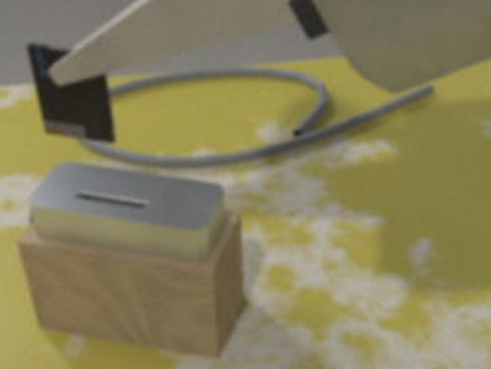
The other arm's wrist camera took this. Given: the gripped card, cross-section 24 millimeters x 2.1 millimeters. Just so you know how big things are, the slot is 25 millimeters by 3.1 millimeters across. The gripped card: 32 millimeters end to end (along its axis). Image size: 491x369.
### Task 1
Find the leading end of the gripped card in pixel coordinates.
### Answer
x=80, y=137

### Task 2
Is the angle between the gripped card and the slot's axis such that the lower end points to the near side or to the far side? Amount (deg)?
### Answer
0°

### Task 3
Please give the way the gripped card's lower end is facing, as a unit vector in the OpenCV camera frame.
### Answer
[-0.05, 0.78, 0.62]

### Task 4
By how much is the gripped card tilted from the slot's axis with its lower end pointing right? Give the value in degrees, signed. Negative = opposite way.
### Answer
0

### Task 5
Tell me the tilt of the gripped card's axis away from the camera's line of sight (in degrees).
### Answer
58

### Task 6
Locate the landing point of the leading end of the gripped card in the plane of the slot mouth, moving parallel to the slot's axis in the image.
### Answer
x=91, y=196

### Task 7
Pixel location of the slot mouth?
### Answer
x=111, y=199

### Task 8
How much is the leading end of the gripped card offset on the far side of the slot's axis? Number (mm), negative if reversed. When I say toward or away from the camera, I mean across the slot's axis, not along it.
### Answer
4

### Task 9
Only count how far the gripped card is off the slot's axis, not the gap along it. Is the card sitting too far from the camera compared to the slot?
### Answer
Yes
